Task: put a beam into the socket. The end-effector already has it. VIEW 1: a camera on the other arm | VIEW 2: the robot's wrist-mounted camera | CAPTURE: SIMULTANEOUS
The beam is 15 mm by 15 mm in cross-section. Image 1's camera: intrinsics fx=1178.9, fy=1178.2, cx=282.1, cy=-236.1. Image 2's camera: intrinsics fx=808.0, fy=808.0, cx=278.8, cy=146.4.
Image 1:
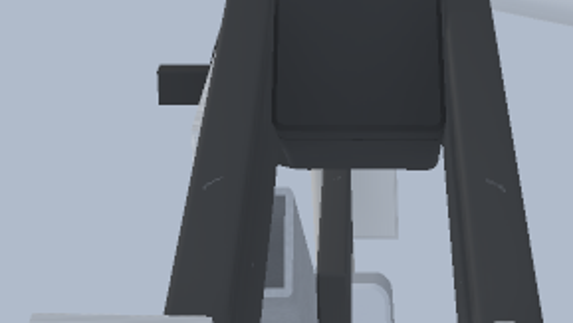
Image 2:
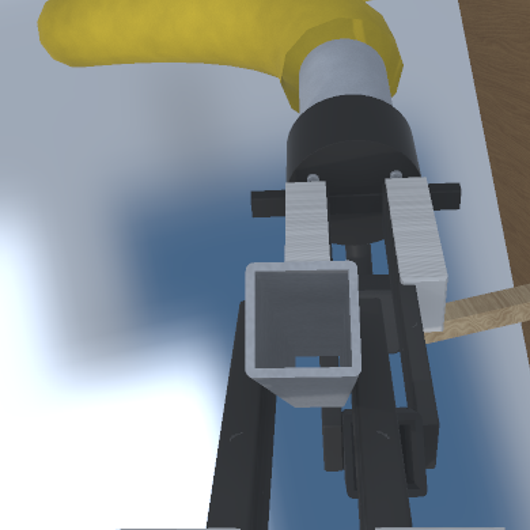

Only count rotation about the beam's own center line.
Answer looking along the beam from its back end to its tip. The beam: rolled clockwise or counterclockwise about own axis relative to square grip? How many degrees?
0°
